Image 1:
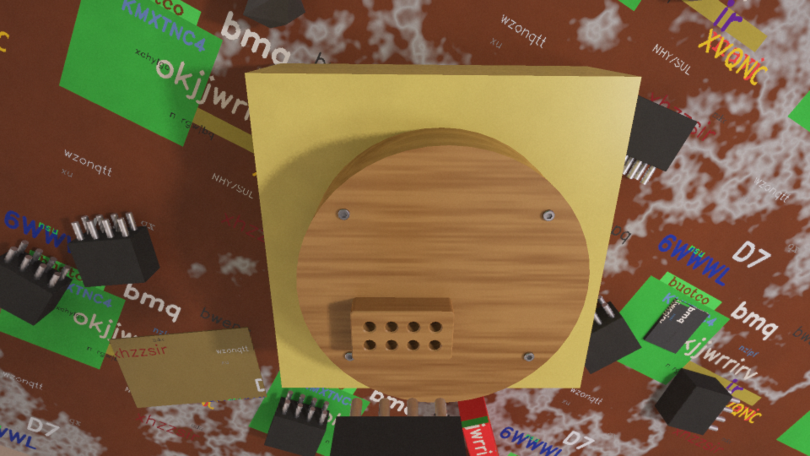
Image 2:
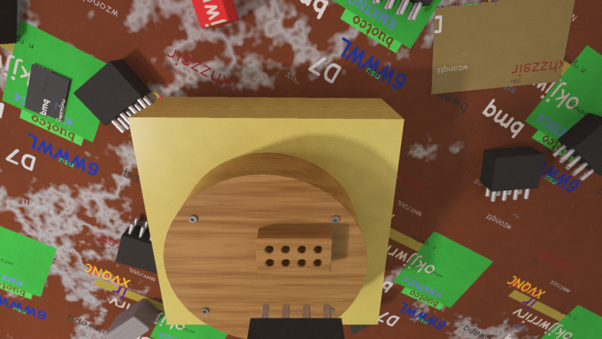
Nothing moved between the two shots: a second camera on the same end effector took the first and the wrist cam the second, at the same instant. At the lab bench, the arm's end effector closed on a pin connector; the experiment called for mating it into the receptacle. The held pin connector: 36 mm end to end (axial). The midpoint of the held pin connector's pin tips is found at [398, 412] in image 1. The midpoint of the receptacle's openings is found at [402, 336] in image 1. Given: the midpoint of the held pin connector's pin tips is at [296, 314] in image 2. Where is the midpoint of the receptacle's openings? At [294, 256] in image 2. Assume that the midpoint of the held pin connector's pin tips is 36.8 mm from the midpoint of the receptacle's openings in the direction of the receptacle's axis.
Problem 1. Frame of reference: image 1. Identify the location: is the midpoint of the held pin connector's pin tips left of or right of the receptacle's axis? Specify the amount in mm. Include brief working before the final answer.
Leading end at [398, 412], receptacle at [402, 336]
Gap along the axis ≈ 36.8 mm
Pushed straight in, it lands at [398, 336]
Its miss has a component of 3.2 px left
Scale that way ≈ 2.74 px/mm
Offset = 3.2 / 2.74 = 1.2 mm
Final answer: Left, 1.2 mm
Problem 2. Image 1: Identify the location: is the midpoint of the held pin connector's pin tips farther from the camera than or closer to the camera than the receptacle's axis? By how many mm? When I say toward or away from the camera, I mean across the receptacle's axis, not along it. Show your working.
Image 1: leading end at [398, 412], receptacle at [402, 336]
Image 2: leading end at [296, 314], receptacle at [294, 256]
Let g be the gap along the axis, d the offset away from image 1's camera, and s the offset to the right in image 1
s ≈ -1.2 mm
In image 1 it looks 21.6 mm out along the axis: 0.59 g + 0.81 d = 21.6
In image 2 it looks 22.2 mm out along the axis: 0.6 g - 0.8 d + 0.01 s = 22.2
Solving: g = 36.8 mm, d = -0.2 mm
Final answer: Closer, 0.2 mm
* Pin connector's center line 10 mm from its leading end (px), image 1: [398, 440]
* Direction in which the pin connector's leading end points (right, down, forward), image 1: [-0.01, -0.39, 0.92]
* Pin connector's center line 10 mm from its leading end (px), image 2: [296, 335]
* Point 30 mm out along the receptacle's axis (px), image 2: [293, 301]
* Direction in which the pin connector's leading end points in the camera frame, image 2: [-0.01, -0.39, 0.92]
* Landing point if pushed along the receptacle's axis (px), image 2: [296, 256]
